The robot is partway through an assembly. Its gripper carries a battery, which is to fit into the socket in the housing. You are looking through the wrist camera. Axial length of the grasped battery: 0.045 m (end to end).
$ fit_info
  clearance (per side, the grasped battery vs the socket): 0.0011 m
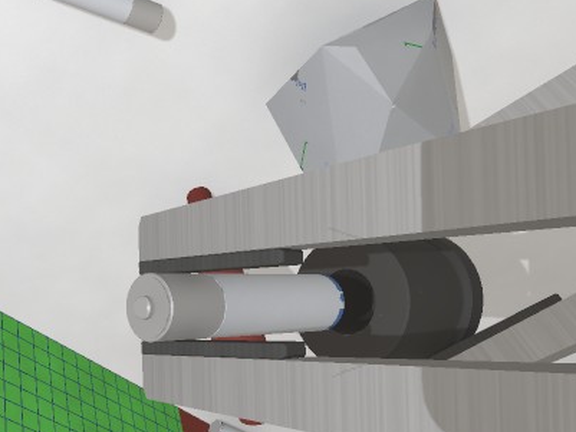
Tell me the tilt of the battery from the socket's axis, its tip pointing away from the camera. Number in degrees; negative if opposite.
0
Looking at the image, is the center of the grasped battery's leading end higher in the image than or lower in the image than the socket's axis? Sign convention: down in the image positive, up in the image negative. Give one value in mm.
0.0
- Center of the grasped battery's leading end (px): (321, 302)
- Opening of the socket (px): (346, 301)
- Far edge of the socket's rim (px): (318, 302)
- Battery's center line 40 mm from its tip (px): (166, 307)
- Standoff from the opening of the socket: 8.0 mm
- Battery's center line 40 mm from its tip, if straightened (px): (166, 307)
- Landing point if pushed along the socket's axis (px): (346, 301)
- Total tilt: 0 degrees
